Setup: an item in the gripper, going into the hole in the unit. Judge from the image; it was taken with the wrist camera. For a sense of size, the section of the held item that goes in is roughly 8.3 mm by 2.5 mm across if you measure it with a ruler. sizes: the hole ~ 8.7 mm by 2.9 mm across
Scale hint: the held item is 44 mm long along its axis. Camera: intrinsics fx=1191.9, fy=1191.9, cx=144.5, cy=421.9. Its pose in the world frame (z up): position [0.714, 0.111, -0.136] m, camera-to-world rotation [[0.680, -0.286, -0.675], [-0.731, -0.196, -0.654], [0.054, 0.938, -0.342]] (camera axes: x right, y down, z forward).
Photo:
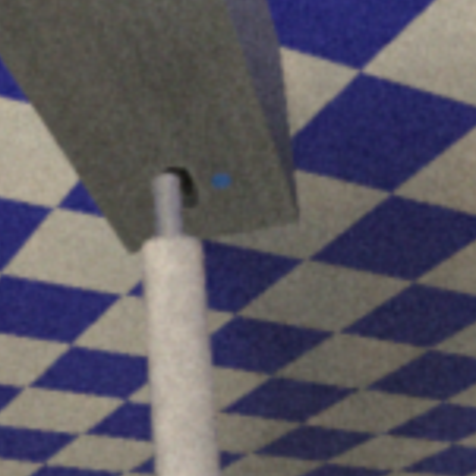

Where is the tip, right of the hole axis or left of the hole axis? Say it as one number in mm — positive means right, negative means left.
-2
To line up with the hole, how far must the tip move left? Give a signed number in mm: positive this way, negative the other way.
-2
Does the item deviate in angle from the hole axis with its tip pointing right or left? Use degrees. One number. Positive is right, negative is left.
-0.2
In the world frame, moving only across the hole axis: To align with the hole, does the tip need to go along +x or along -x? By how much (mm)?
-x, 6 mm
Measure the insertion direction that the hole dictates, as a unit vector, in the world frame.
[0.00, 0.00, -1.00]
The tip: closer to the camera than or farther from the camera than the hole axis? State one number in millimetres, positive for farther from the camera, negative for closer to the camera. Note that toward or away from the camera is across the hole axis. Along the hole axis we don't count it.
-10
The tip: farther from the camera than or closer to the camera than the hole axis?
Closer
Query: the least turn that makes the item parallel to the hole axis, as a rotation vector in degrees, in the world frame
[-4, 4, 0]
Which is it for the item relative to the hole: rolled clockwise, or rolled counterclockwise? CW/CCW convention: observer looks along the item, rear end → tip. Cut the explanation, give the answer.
Clockwise
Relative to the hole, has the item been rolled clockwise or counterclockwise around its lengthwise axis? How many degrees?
Clockwise, 13.0°
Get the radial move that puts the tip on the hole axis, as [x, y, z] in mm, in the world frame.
[-5.6, -8.2, 0.0]
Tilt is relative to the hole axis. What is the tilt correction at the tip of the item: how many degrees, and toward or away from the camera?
5.7° away from the camera
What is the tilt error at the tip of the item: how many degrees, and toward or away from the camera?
5.7° toward the camera
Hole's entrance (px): (182, 187)
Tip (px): (166, 191)
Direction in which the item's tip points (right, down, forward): [-0.06, -0.97, 0.25]
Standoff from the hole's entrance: 6 mm
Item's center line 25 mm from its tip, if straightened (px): (183, 437)
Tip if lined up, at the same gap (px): (186, 239)
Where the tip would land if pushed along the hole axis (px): (162, 135)
